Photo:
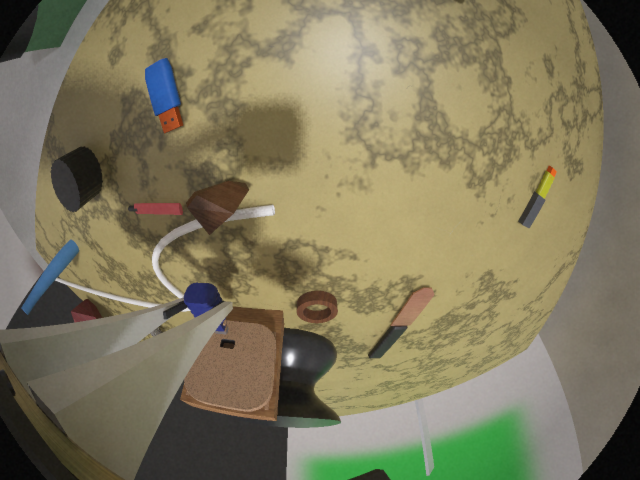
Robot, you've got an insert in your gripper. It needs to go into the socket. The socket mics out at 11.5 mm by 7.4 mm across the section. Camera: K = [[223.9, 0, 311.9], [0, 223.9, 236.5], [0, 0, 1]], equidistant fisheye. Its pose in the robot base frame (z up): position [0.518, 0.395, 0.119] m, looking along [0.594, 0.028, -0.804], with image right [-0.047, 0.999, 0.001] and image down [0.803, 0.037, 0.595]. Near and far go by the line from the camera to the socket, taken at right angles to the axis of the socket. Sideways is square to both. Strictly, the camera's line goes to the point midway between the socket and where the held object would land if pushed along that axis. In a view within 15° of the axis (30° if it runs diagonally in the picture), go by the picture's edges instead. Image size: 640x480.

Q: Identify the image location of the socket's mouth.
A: [227, 343]
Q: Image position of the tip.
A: [222, 330]
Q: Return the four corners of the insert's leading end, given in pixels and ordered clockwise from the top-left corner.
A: [217, 327], [228, 327], [227, 334], [215, 333]
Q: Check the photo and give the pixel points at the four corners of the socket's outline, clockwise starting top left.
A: [222, 338], [235, 340], [233, 348], [220, 346]
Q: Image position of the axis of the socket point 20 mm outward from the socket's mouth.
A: [221, 331]
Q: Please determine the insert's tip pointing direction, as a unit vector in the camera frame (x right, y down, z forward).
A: [0.00, 0.78, 0.62]
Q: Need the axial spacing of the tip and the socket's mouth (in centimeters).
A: 1.83 cm
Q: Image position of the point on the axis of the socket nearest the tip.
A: [221, 333]
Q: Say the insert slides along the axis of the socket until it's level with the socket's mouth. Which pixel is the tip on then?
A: [227, 341]
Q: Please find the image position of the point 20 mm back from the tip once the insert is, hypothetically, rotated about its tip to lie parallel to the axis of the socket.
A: [214, 316]
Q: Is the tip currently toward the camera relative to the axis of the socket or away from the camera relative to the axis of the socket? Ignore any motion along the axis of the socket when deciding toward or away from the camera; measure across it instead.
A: Away
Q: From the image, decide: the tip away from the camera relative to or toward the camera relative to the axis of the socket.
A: Away
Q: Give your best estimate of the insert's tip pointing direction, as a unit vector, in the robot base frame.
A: [1.00, 0.05, -0.03]
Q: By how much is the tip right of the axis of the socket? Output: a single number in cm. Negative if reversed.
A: 0.11
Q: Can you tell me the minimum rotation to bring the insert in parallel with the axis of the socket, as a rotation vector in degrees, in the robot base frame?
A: [0, -2, -3]
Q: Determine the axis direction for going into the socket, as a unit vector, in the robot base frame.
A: [1.00, 0.00, 0.00]
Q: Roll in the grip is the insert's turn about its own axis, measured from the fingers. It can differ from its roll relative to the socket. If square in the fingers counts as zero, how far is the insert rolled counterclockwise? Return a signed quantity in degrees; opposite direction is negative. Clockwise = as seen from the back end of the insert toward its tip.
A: 2
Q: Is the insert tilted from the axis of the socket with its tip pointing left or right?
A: Right
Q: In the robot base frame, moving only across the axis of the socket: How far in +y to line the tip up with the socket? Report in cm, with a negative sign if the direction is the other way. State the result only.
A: 0.01
